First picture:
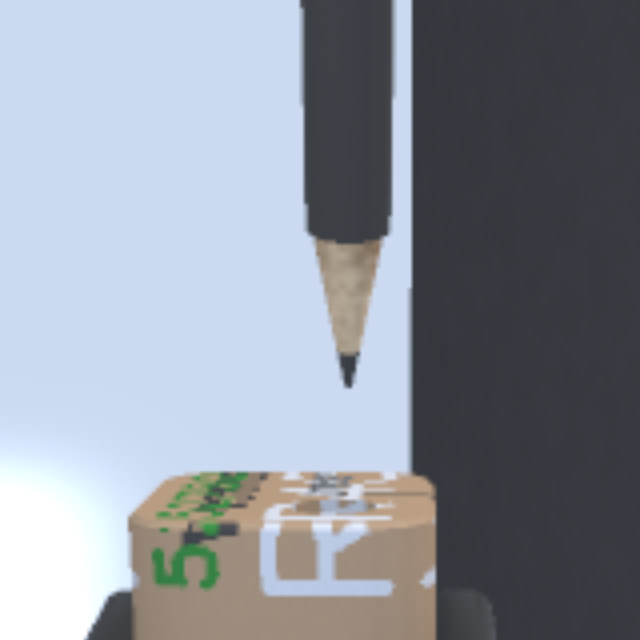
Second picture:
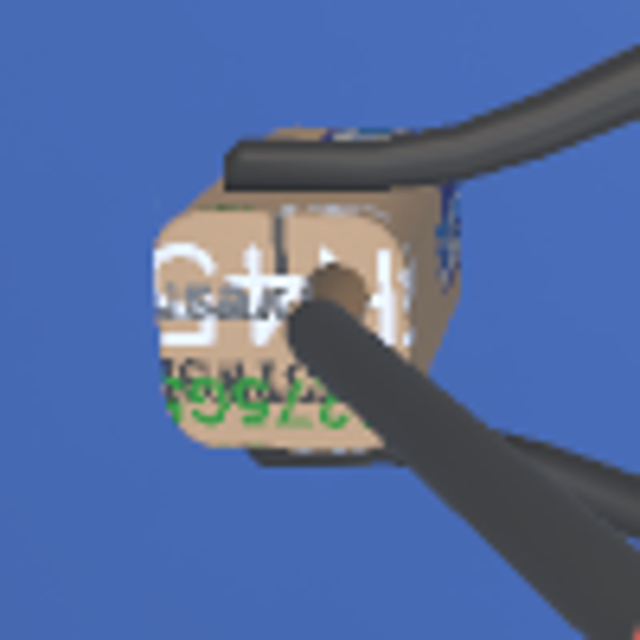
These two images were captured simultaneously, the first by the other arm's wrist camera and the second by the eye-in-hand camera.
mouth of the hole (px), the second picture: (335, 297)
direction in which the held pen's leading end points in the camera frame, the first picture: [-0.02, 0.80, 0.60]
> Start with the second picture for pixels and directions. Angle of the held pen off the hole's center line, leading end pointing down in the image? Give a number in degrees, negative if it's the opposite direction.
1
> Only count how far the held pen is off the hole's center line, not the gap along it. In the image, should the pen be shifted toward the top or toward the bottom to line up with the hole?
Toward the bottom
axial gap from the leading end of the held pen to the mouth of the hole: 11 mm
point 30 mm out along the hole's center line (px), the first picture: (328, 174)
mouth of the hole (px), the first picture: (333, 506)
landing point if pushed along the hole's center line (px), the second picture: (304, 285)
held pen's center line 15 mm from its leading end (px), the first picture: (348, 232)
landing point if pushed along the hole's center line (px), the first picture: (349, 499)
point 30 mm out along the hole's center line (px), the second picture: (296, 358)
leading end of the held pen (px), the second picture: (289, 305)
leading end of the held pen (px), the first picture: (348, 385)
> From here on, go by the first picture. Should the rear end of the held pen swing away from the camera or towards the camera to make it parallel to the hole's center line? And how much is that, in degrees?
21 degrees away
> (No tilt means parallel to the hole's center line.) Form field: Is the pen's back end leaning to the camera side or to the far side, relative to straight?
The back end leans 21° to the camera side.
